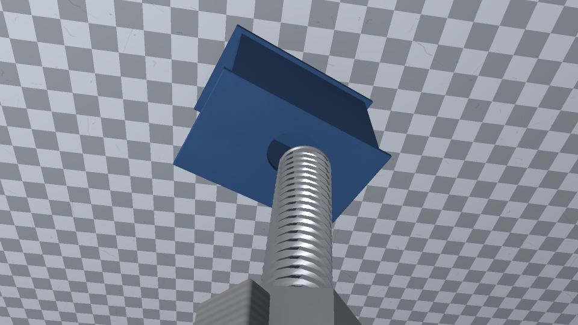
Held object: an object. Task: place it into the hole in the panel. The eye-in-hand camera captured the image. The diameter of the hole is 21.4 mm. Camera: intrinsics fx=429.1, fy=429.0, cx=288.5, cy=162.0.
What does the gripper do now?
Tilt the object's tail end 4.0° right, pivoting on its leading end. Move the object 4 mm left and 3 mm to the far side. Then push it straight in.
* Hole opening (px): [293, 154]
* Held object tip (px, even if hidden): [304, 166]
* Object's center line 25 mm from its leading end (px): [301, 209]
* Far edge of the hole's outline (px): [294, 175]
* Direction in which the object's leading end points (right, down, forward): [0.07, -0.57, 0.82]
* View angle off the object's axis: 35.4°
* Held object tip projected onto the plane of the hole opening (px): [303, 147]
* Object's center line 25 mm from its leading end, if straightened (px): [307, 210]
